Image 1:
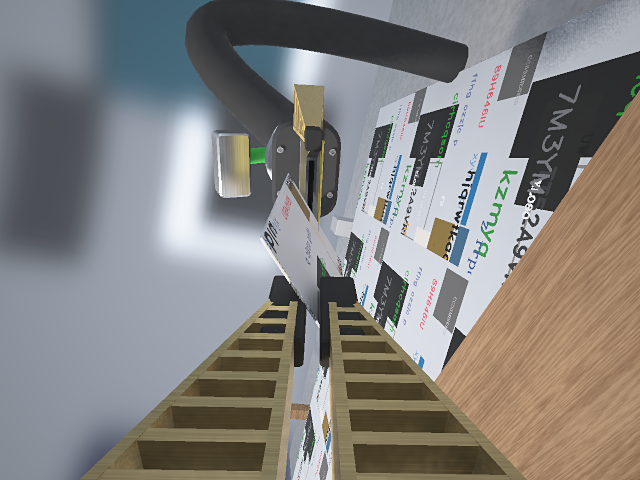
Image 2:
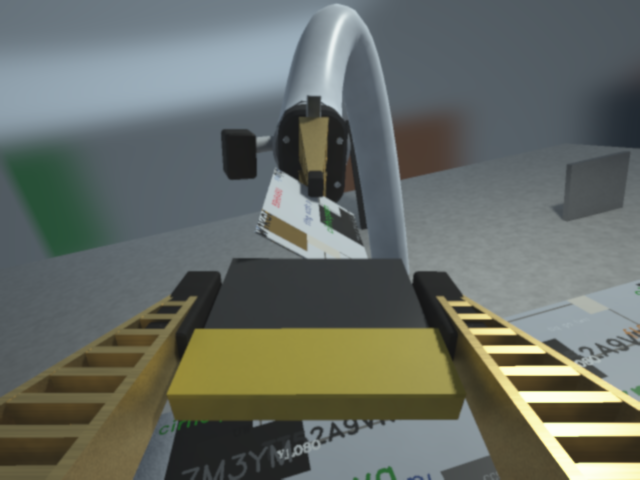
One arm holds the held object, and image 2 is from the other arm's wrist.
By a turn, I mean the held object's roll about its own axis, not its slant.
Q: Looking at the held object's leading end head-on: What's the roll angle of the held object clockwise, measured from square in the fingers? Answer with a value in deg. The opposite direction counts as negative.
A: 31
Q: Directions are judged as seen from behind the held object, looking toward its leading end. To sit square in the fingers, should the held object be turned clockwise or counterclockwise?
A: Clockwise
